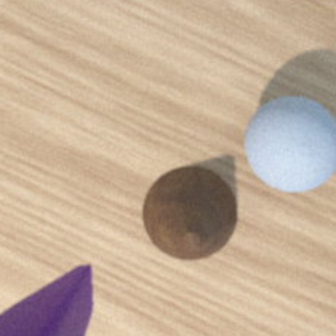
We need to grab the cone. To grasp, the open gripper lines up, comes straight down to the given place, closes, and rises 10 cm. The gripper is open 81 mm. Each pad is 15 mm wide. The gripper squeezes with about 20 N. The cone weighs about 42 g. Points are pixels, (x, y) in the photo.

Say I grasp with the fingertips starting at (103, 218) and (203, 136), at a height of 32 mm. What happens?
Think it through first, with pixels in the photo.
Way in: clear.
Between the pads: nothing. They close 16 mm to the side of it.
Answer: The fingers miss it, and close on air.
